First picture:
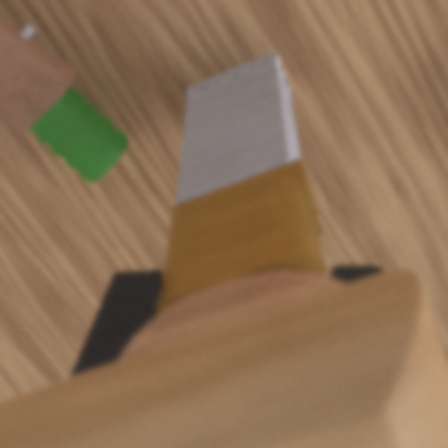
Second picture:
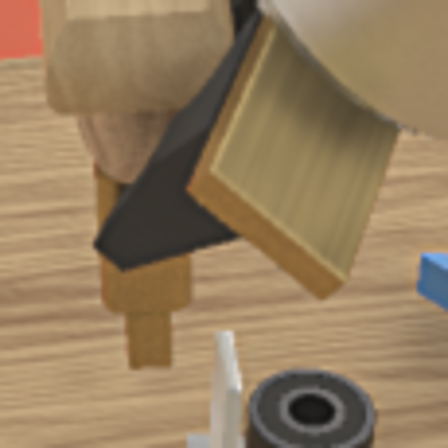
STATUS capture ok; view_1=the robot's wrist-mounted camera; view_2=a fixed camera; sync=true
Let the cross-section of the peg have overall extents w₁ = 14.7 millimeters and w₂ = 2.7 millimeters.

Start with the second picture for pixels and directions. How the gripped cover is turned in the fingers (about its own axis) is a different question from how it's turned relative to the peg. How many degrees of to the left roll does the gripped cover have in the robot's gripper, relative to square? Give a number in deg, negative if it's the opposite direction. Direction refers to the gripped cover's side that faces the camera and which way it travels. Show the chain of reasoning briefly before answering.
Across its leading end, its midline runs from (125, 331) to (169, 328)
Square in the fingers, that would run from (126, 326) to (168, 333)
So it's rolled about 20° to the right
Final answer: -20

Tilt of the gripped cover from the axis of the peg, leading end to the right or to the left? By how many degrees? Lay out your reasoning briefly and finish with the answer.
Leading end at (147, 329)
50 mm back along its center line: (137, 78)
If it were straight, that would be at (158, 81)
The difference has a component of 21.2 px to the left
At about 6.58 px/mm, that's 21.2 / 6.58 = 3.2 mm
Its rear end leans asin(3.2 / 50) = 4° that way, so its leading end points to the right
Final answer: 4° right

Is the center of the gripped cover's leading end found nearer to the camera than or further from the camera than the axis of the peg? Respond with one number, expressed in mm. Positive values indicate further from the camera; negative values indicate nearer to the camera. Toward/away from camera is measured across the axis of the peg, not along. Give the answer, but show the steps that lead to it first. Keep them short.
The second picture: leading end at (147, 329), peg at (228, 359)
The first picture: leading end at (244, 202), peg at (243, 278)
Let g be the gap along the axis, d the offset away from the second picture's camera, and s the offset to the right in the second picture
s ≈ -13.3 mm
In the second picture it looks 3.6 mm out along the axis: 0.74 g + 0.67 d + 0.01 s = 3.6
In the first picture it looks 0.5 mm across the axis (right is positive): 0.97 d + 0.23 s = 0.5
Solving: g = 1.7 mm, d = 3.7 mm
Final answer: 3.7

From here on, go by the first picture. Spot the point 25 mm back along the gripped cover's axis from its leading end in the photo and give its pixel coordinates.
(246, 284)

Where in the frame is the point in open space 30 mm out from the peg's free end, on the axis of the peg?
(246, 403)

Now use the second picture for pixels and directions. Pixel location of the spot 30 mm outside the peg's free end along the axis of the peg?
(238, 213)

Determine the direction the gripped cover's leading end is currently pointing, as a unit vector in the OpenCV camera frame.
[0.06, 0.85, 0.53]

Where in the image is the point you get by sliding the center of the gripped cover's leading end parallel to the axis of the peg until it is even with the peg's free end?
(146, 338)

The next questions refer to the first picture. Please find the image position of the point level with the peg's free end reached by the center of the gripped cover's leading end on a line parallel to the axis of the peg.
(244, 197)

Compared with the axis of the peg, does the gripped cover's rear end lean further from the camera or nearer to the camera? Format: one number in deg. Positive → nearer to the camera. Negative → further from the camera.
4
